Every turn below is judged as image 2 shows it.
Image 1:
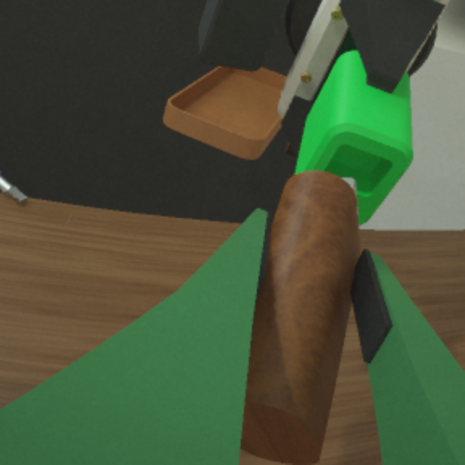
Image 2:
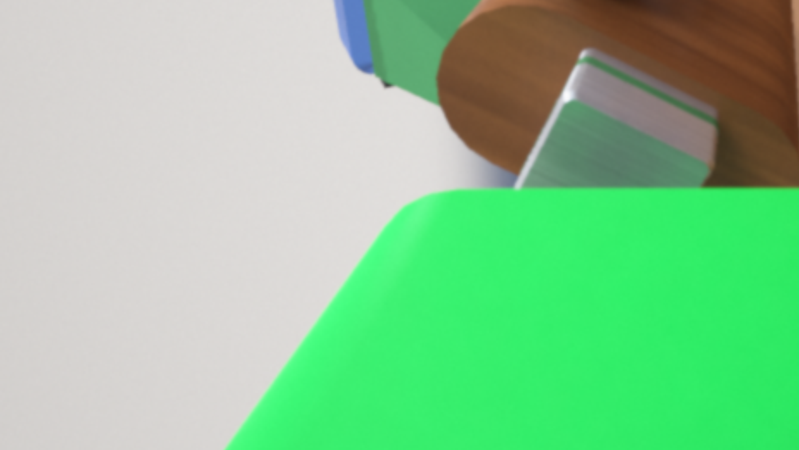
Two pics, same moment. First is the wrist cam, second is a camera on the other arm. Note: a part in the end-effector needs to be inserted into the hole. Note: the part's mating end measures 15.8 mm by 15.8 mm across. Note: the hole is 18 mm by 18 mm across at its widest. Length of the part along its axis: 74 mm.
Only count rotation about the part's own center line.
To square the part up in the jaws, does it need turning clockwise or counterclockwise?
Counterclockwise
